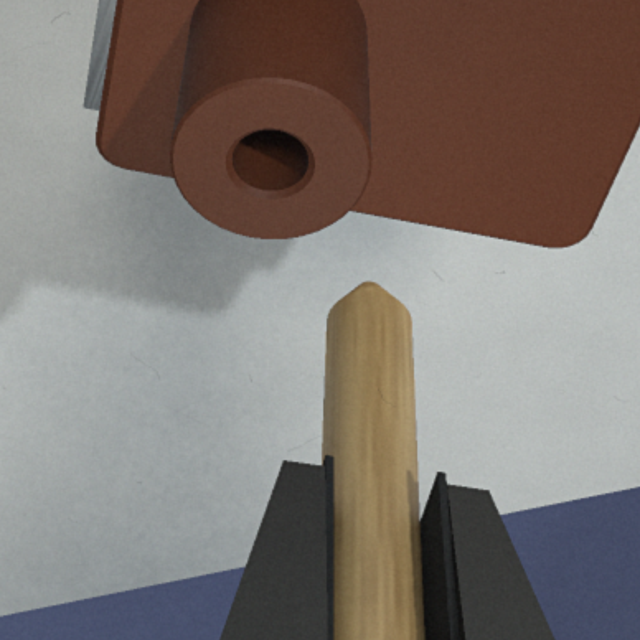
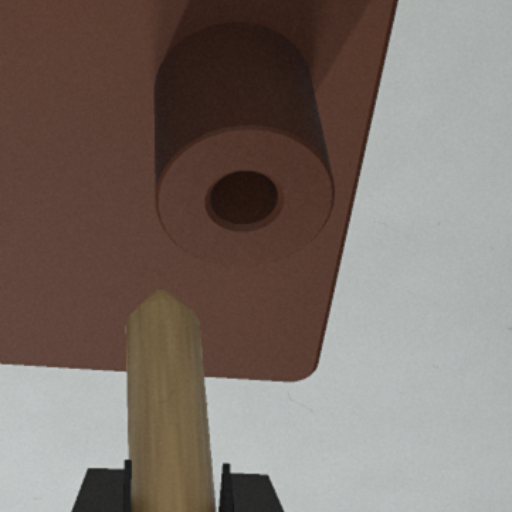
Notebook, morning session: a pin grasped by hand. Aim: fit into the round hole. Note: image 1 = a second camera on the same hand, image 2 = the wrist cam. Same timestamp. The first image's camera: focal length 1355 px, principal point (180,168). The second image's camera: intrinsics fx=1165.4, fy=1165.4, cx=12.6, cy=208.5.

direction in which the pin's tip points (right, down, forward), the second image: [0.06, -0.63, 0.78]
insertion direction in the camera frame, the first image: [0.09, -0.60, 0.79]
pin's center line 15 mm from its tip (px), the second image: (166,399)
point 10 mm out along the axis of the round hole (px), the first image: (266,223)
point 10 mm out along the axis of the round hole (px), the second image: (250,252)
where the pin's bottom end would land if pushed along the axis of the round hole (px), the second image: (159,200)
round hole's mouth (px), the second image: (244,201)
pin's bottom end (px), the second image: (161,297)
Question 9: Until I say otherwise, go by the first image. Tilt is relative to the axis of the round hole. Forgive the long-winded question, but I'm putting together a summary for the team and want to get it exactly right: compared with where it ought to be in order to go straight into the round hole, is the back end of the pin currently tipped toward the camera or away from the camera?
Toward
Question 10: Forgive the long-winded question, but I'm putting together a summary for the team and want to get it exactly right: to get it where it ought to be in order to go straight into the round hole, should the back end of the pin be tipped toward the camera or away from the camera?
Away
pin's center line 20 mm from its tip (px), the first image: (369,443)
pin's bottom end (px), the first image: (369,290)
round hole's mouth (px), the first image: (270,164)
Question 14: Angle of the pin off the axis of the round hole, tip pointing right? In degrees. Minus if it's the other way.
+1.2
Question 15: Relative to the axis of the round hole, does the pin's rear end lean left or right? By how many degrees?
1.2° left
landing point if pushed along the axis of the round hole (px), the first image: (365,177)
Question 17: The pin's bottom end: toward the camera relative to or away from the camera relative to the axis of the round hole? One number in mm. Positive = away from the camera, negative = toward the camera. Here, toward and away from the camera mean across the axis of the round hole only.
+2
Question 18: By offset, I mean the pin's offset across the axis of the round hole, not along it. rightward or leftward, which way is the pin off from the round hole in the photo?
rightward
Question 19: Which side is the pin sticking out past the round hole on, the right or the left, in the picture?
right
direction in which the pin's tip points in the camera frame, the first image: [0.11, -0.57, 0.81]
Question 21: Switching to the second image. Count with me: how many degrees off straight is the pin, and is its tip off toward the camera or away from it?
2.0 degrees, toward the camera.
